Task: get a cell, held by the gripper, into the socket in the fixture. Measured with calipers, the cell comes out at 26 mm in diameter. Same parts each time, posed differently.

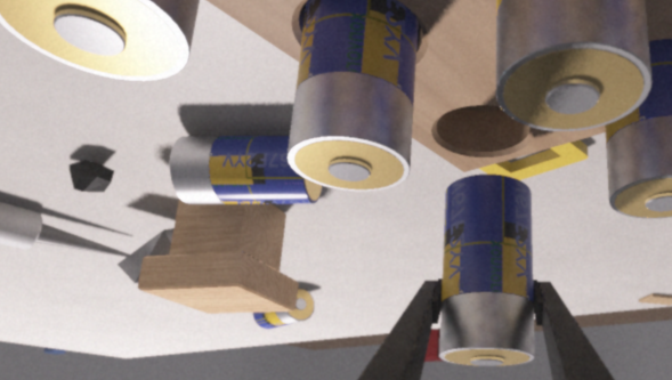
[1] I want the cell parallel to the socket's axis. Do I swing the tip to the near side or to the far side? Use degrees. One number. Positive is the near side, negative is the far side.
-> 2

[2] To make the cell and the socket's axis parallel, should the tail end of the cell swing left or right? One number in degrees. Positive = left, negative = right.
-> 0

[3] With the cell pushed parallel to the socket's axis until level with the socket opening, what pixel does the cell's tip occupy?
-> [488, 141]

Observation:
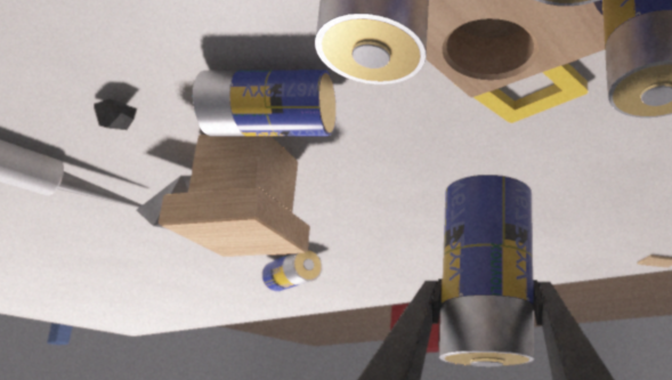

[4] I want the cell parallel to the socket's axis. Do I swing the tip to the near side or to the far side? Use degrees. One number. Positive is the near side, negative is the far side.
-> 0

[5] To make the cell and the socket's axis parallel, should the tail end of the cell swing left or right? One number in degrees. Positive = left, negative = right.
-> 0

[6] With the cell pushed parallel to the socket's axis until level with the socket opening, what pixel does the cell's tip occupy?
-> [490, 51]

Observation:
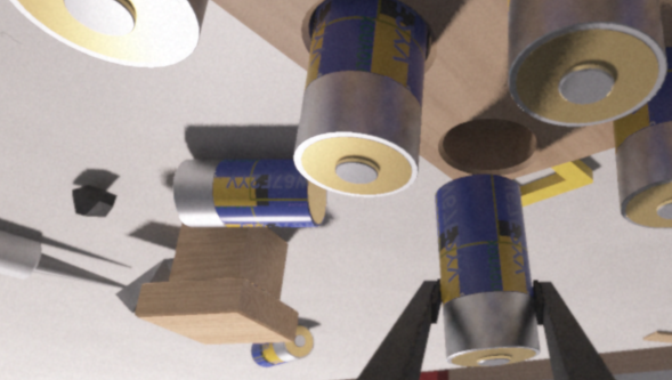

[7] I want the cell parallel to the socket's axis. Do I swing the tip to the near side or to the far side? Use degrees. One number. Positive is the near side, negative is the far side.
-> -2

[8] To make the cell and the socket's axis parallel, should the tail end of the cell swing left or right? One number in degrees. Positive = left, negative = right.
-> 6

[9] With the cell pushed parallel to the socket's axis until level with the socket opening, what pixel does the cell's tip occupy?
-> [478, 158]

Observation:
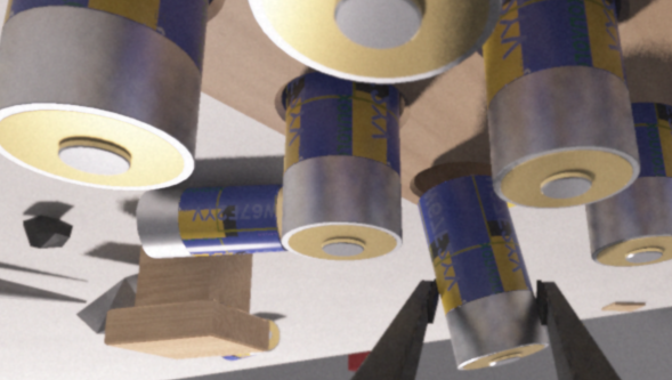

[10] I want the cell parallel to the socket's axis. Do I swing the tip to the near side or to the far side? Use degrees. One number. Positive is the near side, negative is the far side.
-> 0

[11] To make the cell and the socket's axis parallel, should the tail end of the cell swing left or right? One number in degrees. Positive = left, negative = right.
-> 11

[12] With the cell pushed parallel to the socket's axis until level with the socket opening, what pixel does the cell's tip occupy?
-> [458, 177]

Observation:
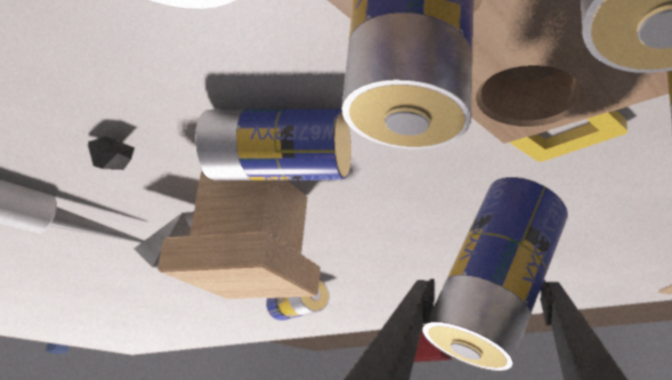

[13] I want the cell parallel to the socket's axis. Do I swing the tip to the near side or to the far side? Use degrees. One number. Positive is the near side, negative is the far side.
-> 12

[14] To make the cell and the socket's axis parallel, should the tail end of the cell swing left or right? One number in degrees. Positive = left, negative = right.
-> -20

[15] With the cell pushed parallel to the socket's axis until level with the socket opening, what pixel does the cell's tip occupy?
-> [527, 131]

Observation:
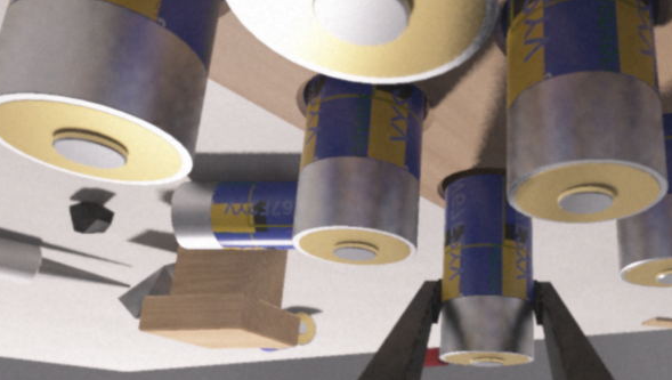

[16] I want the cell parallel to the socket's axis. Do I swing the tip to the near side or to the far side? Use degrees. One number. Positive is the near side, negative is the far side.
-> 0

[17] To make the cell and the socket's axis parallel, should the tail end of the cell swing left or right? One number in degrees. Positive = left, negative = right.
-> 0

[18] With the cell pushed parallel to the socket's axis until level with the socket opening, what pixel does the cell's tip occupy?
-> [488, 191]

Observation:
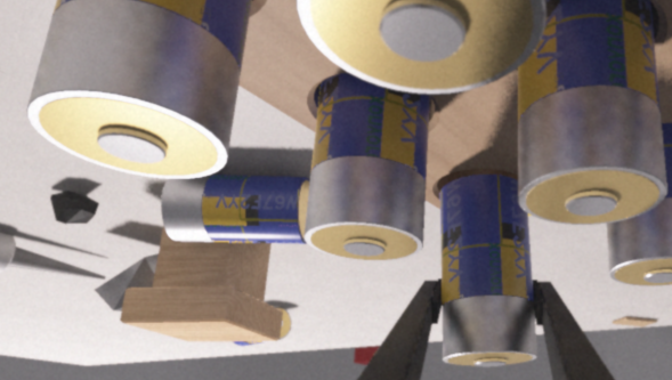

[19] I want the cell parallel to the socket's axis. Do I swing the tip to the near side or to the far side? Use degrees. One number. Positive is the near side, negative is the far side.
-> 0

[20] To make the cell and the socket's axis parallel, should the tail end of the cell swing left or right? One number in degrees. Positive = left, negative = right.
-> 3

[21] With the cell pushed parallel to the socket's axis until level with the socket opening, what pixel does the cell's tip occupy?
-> [483, 182]

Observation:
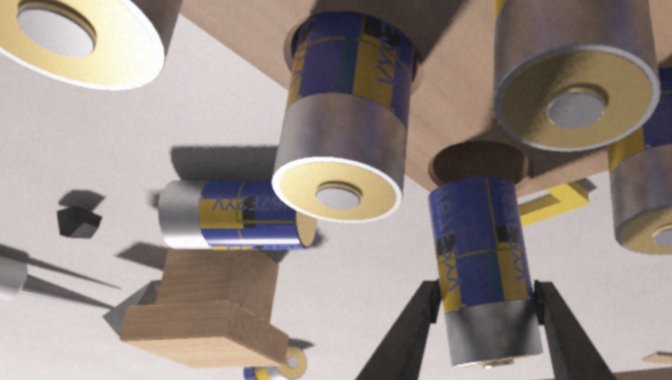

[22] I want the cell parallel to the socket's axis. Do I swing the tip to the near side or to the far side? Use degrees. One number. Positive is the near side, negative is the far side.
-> -13

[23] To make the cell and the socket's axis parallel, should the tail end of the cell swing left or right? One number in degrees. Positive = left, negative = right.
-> 10

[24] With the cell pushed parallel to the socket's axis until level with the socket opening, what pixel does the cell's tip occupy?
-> [471, 176]
